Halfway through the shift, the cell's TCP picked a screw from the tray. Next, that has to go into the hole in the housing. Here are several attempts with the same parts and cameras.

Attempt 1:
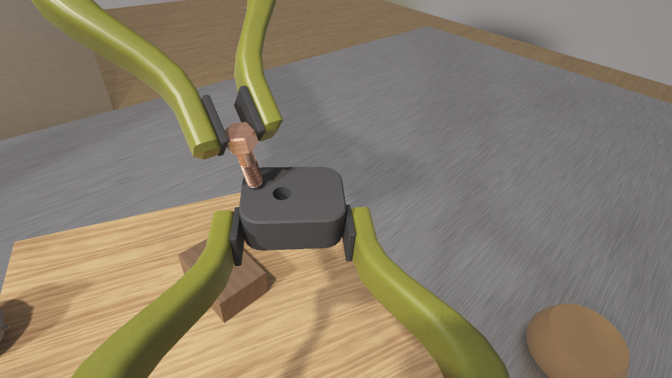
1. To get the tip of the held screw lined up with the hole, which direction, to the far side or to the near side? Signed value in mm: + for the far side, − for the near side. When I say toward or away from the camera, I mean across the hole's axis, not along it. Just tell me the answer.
-5
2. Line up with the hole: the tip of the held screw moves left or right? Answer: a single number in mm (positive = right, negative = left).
9
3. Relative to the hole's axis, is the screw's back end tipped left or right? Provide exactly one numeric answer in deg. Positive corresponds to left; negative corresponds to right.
8
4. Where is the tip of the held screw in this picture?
(254, 182)

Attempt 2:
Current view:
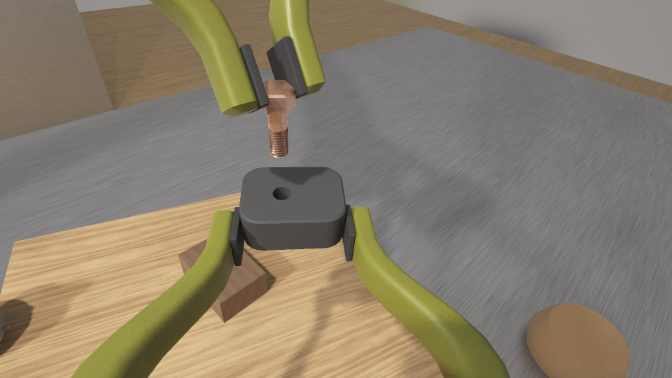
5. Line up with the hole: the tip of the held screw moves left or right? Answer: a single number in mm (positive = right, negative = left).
0
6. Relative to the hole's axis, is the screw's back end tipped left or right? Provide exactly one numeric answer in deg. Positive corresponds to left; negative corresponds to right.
0
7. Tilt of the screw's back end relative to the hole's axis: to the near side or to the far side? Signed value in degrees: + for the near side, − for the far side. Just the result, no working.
0
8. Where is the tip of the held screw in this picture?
(279, 152)

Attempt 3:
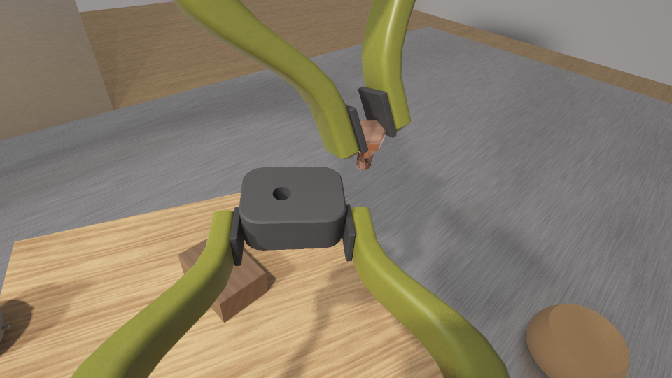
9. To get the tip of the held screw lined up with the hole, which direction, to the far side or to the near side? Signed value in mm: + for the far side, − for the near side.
-18
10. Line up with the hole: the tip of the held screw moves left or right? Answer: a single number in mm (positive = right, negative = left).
-30
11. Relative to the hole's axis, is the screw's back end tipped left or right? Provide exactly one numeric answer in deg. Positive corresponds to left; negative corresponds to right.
1
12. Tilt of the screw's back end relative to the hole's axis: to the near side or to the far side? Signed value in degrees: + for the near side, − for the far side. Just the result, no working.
20
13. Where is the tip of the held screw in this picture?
(363, 164)

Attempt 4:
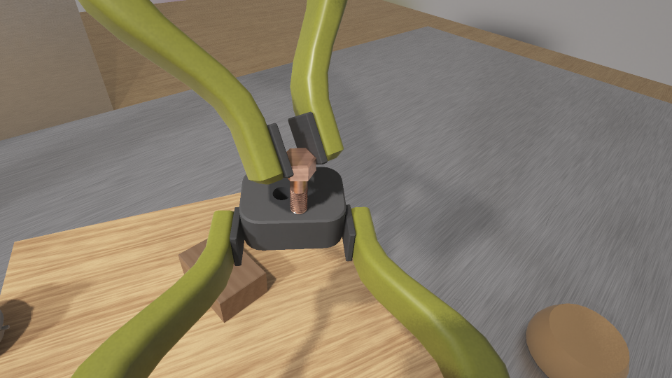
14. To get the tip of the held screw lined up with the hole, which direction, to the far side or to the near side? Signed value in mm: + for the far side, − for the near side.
8
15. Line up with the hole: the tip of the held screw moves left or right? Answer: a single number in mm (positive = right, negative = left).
-6
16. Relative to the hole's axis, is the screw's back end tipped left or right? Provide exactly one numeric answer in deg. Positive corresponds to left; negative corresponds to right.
0
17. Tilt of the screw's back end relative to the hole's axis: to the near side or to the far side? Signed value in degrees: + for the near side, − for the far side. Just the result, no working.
0
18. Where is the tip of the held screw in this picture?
(298, 208)

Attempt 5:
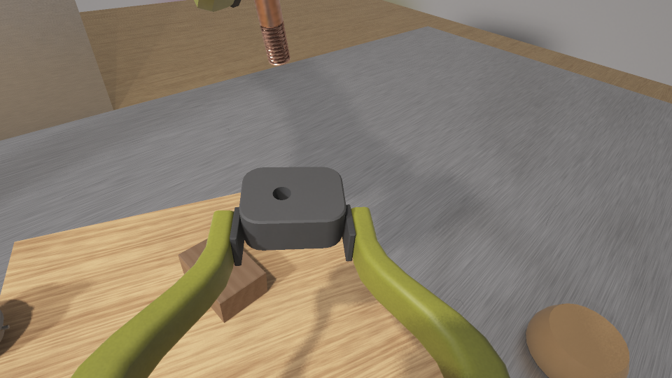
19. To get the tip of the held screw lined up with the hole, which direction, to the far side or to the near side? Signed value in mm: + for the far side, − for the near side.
-1
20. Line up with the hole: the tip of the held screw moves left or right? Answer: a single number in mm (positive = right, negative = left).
-1
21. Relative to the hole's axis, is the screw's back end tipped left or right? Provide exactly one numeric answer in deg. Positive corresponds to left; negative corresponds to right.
9
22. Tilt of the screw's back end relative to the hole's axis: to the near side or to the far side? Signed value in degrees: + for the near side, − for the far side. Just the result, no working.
5
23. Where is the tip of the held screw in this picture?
(279, 59)

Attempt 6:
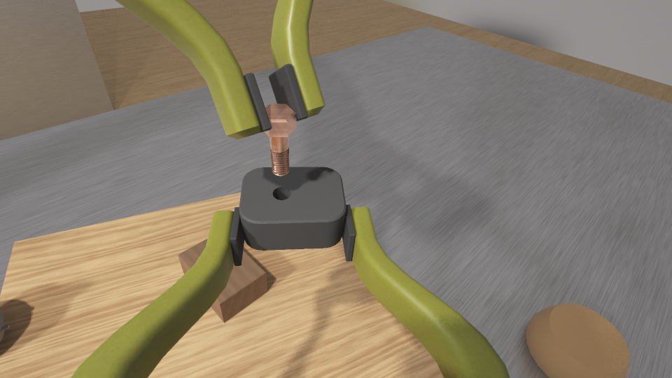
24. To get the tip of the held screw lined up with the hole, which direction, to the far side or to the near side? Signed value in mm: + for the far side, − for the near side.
0
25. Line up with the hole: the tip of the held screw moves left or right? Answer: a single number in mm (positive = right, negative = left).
0
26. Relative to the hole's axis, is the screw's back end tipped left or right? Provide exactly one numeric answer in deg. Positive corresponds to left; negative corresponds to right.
0
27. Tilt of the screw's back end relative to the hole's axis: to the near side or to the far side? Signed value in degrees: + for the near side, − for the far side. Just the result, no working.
0
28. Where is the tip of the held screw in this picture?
(280, 170)

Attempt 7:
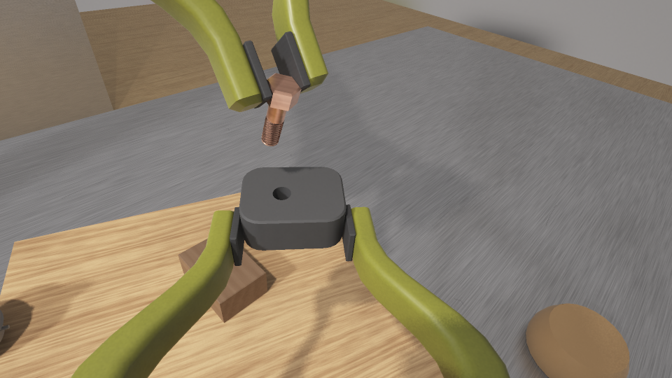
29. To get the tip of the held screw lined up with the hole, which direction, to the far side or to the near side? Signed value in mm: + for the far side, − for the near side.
-7
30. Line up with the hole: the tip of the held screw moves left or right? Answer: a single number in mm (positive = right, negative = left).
3
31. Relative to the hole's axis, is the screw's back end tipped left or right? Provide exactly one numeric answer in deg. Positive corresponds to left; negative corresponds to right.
-13
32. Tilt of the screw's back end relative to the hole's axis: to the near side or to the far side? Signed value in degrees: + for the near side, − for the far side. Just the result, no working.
7
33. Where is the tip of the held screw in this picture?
(269, 140)
